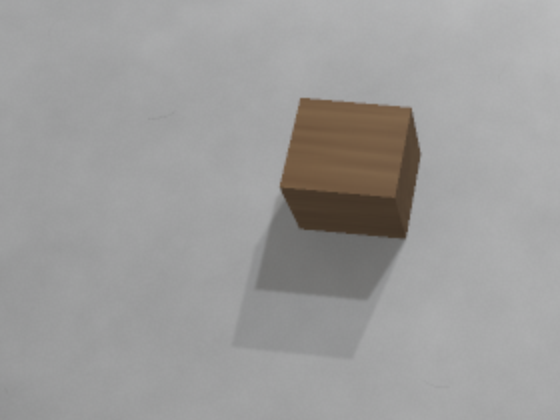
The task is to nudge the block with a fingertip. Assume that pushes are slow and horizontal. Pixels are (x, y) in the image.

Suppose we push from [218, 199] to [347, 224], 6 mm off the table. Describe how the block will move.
It slides, and turns counterclockwise by about 45° (seen from above).
